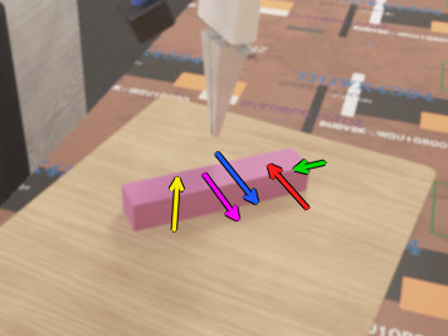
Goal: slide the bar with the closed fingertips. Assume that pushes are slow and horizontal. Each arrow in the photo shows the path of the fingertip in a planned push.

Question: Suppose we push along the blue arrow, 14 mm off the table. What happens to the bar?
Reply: It slides, and turns clockwise by about 35° (seen from above).
